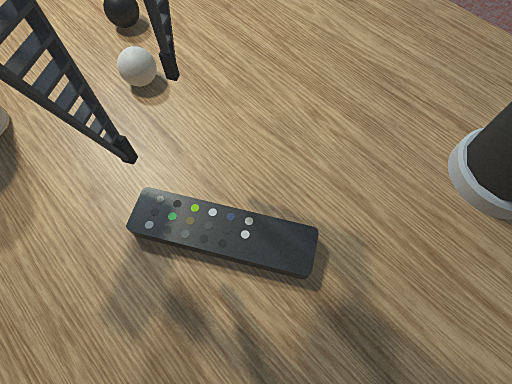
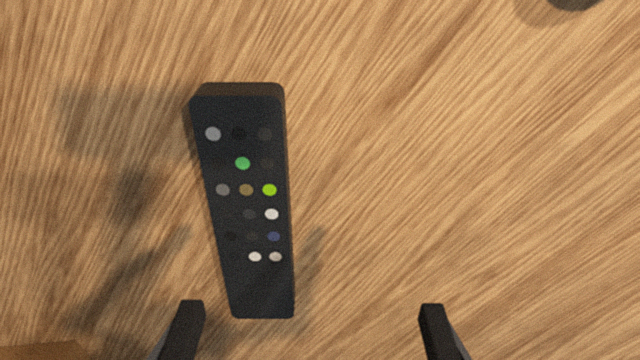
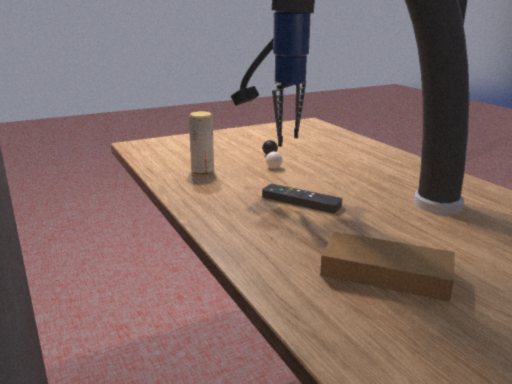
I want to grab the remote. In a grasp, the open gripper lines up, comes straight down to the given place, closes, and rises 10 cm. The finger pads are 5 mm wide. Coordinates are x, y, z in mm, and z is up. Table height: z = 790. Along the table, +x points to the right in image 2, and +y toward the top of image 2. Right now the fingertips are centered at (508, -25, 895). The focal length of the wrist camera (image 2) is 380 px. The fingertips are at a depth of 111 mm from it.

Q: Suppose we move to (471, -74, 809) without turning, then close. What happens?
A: The fingers miss it, and close on air.

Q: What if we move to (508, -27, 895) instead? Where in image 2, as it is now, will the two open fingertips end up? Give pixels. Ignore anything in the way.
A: (206, 311) and (417, 314)

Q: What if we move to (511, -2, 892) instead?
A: (207, 240) and (441, 243)
